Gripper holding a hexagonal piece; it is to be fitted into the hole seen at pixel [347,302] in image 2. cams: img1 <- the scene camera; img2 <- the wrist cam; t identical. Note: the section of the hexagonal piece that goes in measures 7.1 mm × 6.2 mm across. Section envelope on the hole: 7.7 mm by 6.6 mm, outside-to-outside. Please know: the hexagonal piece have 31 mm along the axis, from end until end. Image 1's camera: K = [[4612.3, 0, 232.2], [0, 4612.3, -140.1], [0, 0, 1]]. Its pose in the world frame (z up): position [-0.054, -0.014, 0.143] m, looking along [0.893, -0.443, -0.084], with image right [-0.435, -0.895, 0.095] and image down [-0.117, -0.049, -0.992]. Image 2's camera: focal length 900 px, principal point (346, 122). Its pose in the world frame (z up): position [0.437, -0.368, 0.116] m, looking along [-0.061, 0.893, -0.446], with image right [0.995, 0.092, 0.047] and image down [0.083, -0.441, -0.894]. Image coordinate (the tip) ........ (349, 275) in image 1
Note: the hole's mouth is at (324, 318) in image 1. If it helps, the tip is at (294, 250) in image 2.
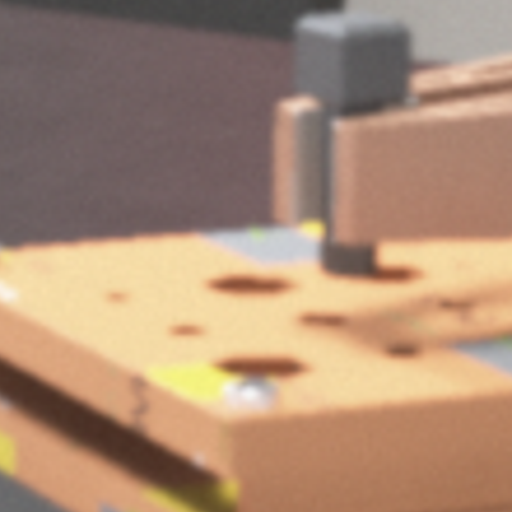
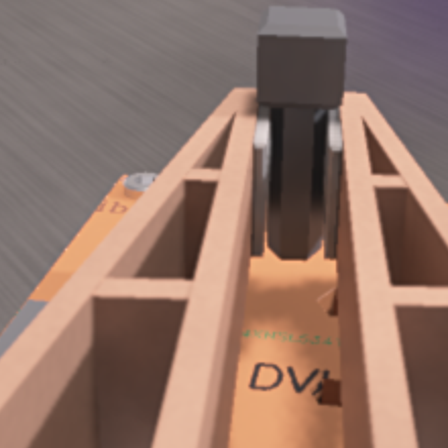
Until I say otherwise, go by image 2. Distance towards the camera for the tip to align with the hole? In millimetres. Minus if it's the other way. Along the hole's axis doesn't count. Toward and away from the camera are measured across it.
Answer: 1.1
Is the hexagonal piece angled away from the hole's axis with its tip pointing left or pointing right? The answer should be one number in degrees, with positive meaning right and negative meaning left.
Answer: 0
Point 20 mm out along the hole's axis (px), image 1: (327, 155)
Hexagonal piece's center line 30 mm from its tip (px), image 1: (353, 26)
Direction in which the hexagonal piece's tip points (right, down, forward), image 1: [-0.01, 0.99, 0.12]
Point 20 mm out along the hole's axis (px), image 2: (356, 162)
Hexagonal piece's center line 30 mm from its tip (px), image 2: (302, 23)
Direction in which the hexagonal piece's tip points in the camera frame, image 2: [-0.06, 0.93, 0.36]
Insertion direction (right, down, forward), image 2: [-0.06, 0.93, 0.36]
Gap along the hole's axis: 6.8 mm
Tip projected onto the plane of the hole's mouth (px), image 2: (292, 295)
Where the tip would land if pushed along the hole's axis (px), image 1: (348, 331)
